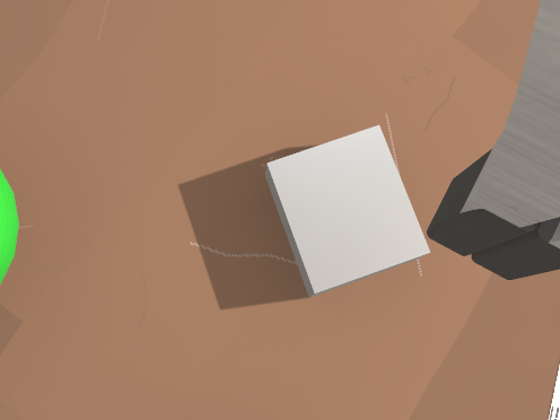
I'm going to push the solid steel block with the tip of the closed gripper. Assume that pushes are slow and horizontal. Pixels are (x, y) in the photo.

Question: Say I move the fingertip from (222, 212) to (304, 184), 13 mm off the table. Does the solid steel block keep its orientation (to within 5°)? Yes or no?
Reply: No
